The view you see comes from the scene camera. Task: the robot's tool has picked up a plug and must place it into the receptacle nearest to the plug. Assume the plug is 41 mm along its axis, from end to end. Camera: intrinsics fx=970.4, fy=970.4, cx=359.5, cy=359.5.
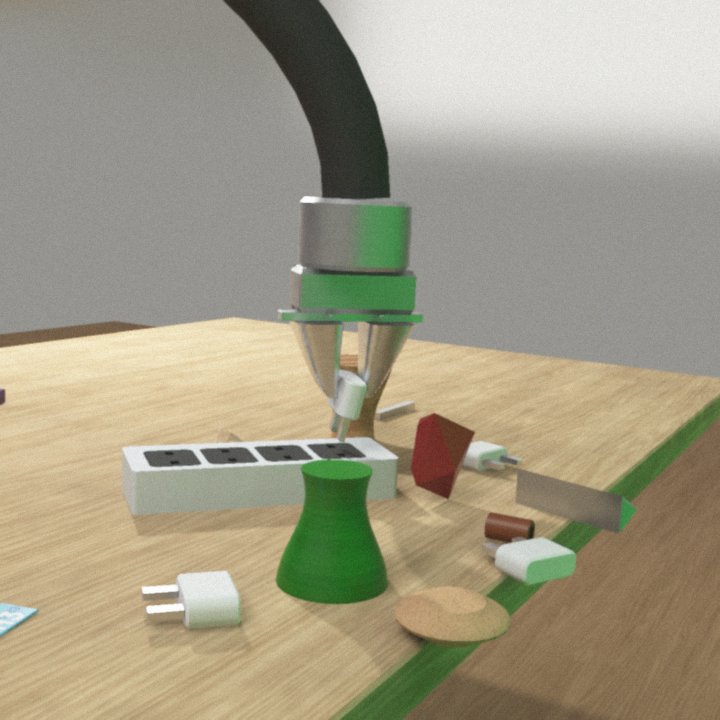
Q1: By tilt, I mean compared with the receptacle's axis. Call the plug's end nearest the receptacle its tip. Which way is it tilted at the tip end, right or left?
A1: left

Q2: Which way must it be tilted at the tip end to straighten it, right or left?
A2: right

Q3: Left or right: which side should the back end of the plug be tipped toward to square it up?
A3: Left
